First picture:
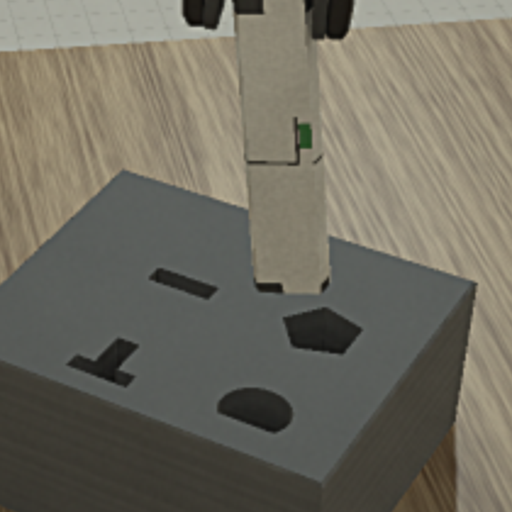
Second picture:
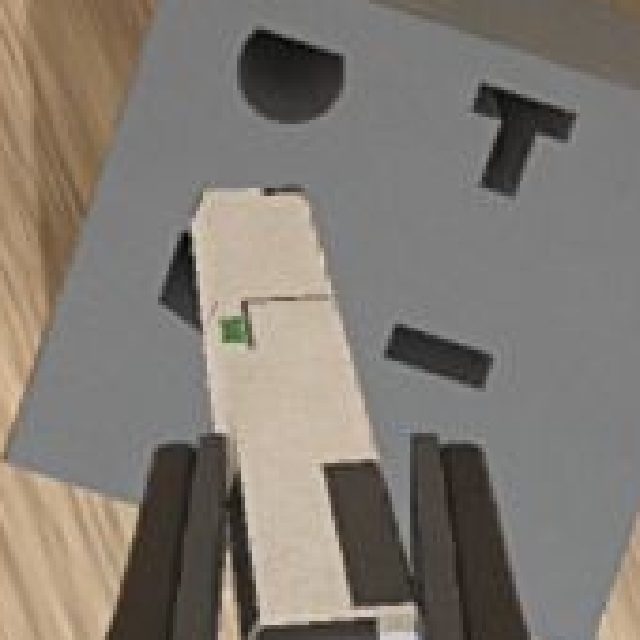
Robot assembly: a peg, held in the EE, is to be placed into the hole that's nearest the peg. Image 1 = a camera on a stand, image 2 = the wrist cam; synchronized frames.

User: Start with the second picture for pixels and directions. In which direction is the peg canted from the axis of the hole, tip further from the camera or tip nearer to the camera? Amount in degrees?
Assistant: 1° further
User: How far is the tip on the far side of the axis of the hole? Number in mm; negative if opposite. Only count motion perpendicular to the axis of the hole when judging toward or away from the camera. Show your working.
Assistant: The second picture: tip at (250, 219), hole at (291, 70)
The first picture: tip at (292, 283), hole at (254, 411)
Let g be the gap along the axis, d the offset away from the second picture's camera, and s the offset to the right in the second picture
s ≈ -2.6 mm
In the second picture it looks 14.5 mm out along the axis: 0.33 g + 0.94 d + 0.02 s = 14.5
In the first picture it looks 20.6 mm out along the axis: 0.78 g + 0.62 d + 0.11 s = 20.6
Solving: g = 20.1 mm, d = 8.4 mm
Answer: 8.4
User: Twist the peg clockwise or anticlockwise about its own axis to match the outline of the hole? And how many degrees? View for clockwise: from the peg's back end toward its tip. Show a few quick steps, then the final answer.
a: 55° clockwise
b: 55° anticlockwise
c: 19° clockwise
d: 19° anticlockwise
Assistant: Across its tip, its midline runs from (198, 222) to (302, 216)
Matched to the hole, that would run from (201, 205) to (299, 233)
So it's rolled about 19° anticlockwise
Answer: c
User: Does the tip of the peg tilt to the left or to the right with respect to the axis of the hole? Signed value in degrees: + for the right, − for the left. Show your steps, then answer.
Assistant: Tip at (250, 219)
50 mm back along its center line: (307, 511)
If it were straight, that would be at (214, 518)
The difference has a component of 92.6 px to the right
At about 14.03 px/mm, that's 92.6 / 14.03 = 6.6 mm
Its back end leans asin(6.6 / 50) = 8° that way, so its tip points to the left
Answer: -8
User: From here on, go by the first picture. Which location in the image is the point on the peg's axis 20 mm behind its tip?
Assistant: (285, 176)
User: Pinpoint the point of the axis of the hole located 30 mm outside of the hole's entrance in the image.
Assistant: (268, 258)
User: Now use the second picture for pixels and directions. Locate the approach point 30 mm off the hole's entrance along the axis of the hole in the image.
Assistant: (281, 179)
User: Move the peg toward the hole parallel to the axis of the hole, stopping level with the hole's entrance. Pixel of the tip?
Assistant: (260, 142)
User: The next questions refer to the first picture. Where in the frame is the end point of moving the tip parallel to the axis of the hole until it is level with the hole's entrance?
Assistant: (282, 383)
